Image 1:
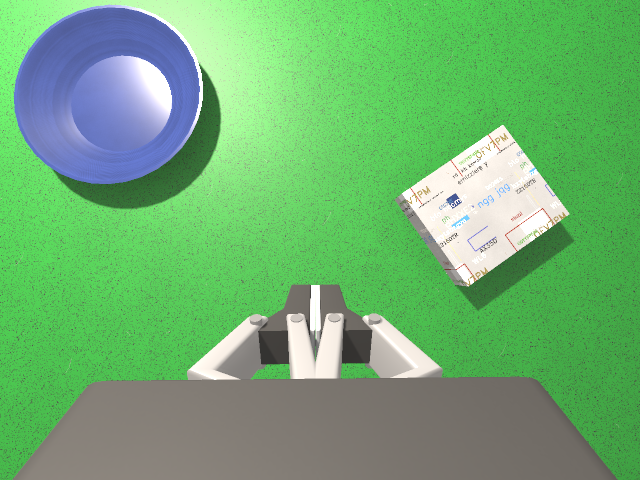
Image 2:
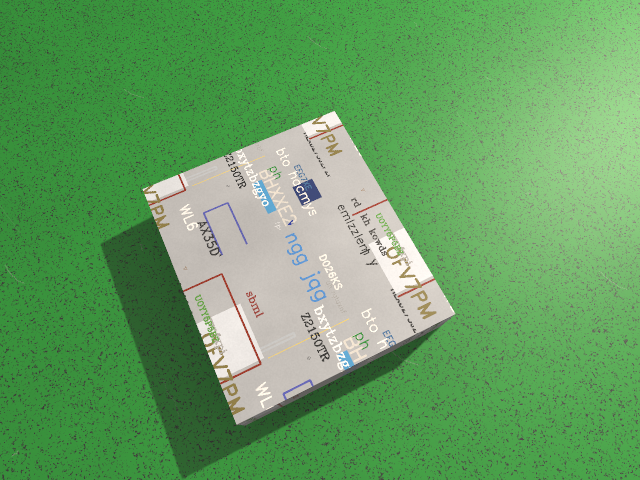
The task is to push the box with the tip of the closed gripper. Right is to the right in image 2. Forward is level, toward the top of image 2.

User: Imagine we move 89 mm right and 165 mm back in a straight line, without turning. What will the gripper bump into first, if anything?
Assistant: Nothing
